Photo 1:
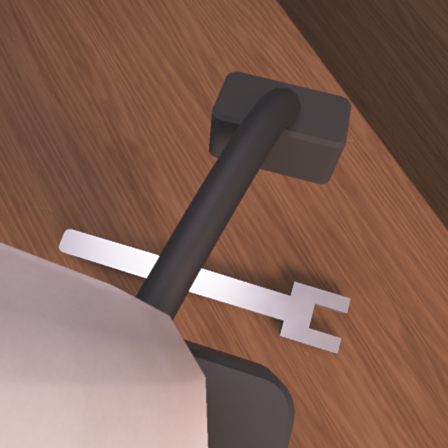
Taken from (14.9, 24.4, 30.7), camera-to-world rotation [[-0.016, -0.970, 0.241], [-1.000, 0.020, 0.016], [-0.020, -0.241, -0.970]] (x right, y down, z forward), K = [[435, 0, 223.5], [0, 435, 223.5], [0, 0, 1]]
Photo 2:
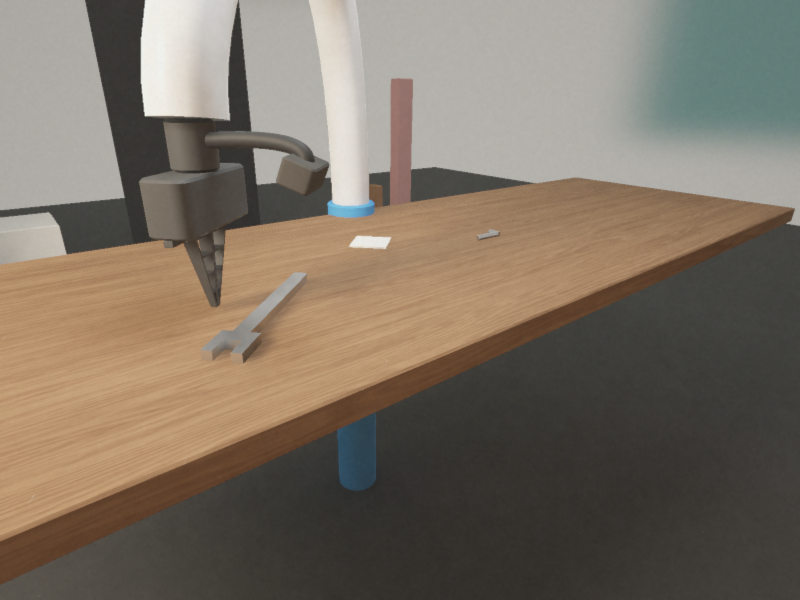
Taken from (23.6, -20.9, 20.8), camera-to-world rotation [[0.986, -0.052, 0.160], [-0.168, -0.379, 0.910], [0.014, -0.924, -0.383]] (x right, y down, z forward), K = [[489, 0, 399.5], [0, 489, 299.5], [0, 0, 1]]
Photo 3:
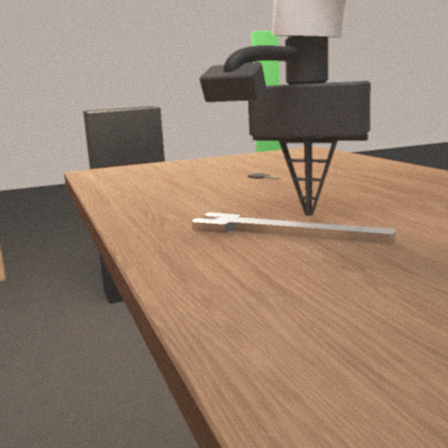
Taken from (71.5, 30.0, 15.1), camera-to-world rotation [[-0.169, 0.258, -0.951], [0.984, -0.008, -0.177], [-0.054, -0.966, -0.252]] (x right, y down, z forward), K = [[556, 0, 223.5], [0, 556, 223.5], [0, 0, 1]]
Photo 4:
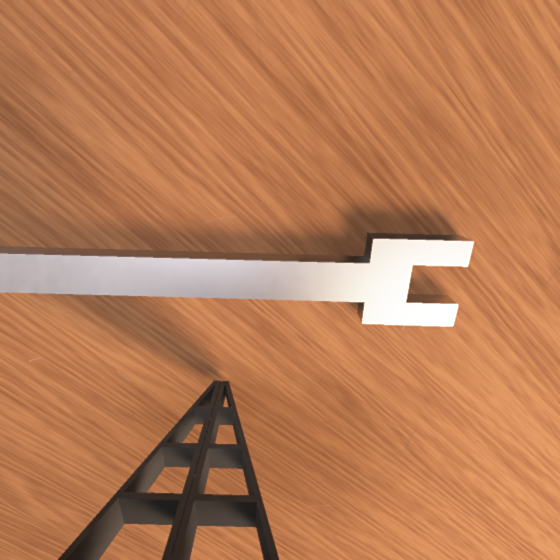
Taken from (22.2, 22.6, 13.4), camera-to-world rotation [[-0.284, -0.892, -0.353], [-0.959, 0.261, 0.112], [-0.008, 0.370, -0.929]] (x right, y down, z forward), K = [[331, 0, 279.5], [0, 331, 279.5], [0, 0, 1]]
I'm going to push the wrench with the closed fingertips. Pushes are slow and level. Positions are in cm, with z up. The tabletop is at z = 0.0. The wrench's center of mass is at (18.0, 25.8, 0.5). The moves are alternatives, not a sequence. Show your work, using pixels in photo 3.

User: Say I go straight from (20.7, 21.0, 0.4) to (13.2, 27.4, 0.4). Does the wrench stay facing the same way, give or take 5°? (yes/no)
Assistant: Center of mass: (280, 227)
Path: (229, 236) to (299, 216)
Looking along the push, its line passes 1.9 cm left of the center of mass.
Pushing on the left turns it clockwise.
Answer: no

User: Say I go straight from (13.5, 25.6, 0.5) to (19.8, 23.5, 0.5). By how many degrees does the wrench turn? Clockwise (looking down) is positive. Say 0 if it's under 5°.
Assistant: Center of mass: (280, 227)
Path: (282, 216) to (256, 232)
Looking along the push, its line passes 1.6 cm right of the center of mass.
Pushing on the right turns it counterclockwise.
Answer: -18
